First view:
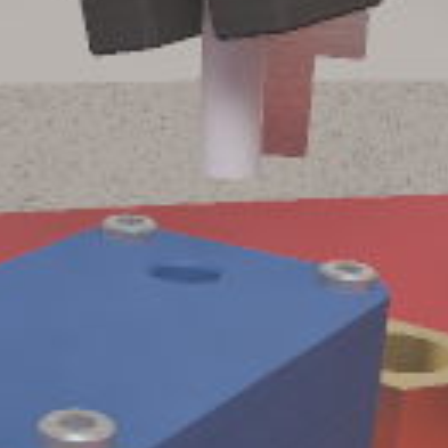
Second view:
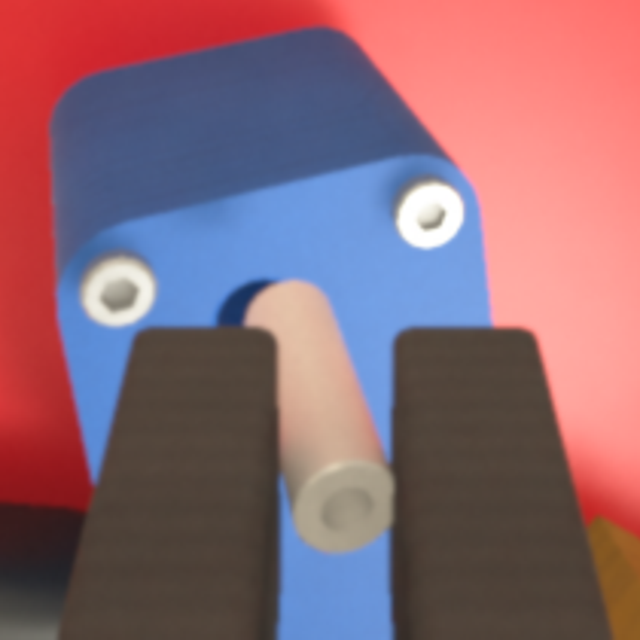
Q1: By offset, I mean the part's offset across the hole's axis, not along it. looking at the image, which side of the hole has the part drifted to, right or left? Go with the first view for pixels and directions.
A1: right
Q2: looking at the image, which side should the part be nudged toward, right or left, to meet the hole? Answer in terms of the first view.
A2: left
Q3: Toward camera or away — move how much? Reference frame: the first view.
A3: 5.3 mm toward the camera.
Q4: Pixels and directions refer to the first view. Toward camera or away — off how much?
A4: 5.3 mm away from the camera.
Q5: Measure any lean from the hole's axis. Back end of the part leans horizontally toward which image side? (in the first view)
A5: Left
